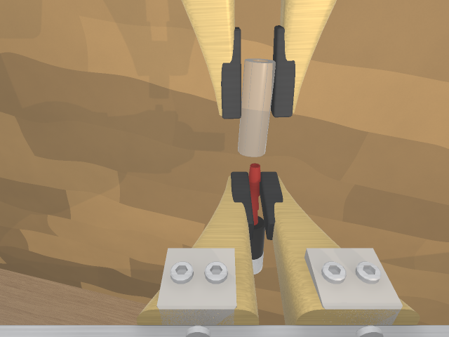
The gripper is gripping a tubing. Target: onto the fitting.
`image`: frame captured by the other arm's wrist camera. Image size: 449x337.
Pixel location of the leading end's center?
(251, 151)

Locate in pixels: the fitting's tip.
(255, 165)

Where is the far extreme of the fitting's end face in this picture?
(255, 163)

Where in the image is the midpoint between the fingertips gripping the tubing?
(256, 114)

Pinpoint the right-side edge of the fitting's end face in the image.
(260, 165)

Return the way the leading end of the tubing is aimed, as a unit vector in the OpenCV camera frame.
[-0.05, 0.88, 0.46]

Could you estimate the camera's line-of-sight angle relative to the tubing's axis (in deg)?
66.8 deg

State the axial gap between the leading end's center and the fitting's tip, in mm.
4.1 mm

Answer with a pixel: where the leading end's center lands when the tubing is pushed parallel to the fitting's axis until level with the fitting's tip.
(250, 161)

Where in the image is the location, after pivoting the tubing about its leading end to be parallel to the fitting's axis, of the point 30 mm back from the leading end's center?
(255, 70)

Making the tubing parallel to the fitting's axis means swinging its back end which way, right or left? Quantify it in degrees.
left, 2.7 deg

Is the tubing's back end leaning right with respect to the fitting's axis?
yes

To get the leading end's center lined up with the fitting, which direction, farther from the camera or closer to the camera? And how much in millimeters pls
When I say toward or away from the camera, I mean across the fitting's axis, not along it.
closer, 3.2 mm

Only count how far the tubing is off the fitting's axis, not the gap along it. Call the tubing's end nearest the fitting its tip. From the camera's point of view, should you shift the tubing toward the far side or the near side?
The near side

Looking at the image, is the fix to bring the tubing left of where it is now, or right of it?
The fix is to bring it right.

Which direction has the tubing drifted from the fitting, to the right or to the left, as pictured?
It has drifted to the left.
